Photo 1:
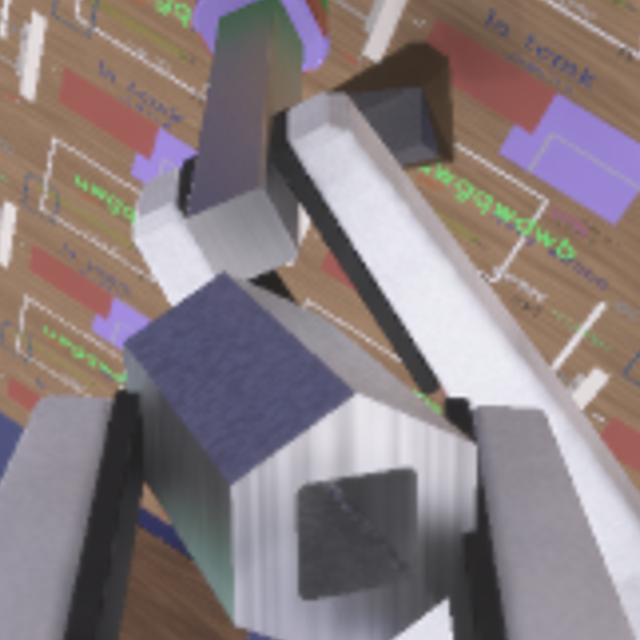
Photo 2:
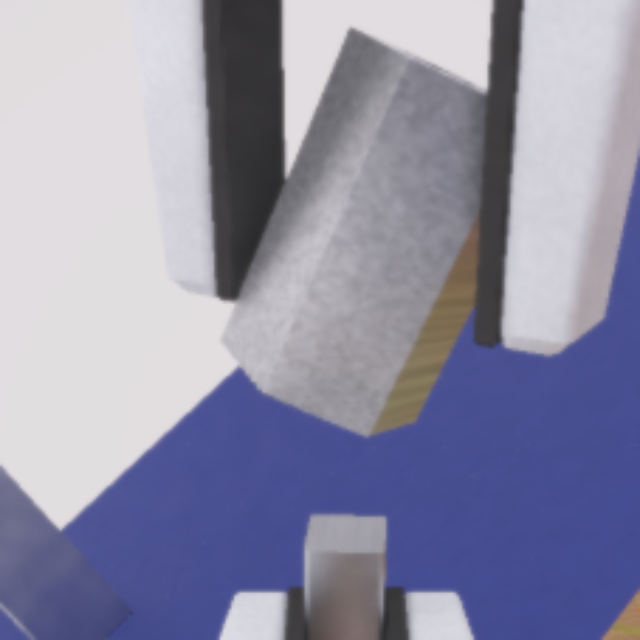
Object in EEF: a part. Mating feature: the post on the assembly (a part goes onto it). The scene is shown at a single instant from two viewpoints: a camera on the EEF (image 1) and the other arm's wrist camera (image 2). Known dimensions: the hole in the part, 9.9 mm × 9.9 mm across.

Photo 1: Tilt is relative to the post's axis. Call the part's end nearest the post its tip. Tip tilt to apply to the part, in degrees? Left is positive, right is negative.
-19°
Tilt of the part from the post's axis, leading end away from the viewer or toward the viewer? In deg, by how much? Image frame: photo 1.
away, 15°
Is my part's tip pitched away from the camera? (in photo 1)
Yes.
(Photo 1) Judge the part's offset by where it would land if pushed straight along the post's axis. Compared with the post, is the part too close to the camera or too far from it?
Too far
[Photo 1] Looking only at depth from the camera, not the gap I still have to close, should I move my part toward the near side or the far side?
Toward the near side.
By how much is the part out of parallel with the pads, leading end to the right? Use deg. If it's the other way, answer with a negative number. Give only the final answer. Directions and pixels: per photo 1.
-20
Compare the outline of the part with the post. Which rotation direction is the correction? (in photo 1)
Counterclockwise
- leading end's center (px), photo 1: (226, 384)
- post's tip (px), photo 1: (242, 238)
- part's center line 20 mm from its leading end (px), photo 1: (294, 462)
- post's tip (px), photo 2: (346, 533)
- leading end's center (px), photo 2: (318, 383)
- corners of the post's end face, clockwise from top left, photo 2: (311, 514), (387, 516), (384, 553), (303, 551)
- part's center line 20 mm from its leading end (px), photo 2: (395, 215)
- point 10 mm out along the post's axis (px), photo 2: (346, 458)
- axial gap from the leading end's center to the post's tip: 20.7 mm
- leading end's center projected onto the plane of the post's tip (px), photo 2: (319, 549)
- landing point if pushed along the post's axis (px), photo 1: (235, 279)
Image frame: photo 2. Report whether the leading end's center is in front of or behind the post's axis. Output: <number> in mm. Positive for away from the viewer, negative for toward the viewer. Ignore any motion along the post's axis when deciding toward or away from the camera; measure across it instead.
-4.0
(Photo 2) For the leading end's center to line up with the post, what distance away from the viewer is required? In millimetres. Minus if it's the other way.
4.0
